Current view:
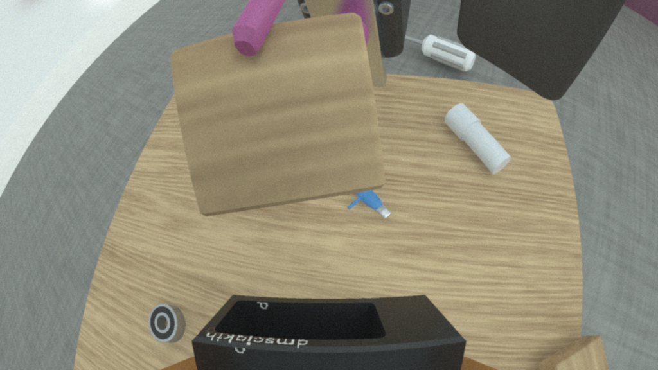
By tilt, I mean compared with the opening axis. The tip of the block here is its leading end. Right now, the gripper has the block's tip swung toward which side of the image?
Right
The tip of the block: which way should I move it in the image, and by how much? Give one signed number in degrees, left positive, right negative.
10°
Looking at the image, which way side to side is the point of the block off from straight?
Right
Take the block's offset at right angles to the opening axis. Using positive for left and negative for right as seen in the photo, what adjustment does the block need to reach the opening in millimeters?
-1.4 mm
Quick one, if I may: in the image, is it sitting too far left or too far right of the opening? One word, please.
left
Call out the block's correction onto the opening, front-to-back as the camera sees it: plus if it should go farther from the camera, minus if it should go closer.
+2.0 mm
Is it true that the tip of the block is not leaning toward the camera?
Yes
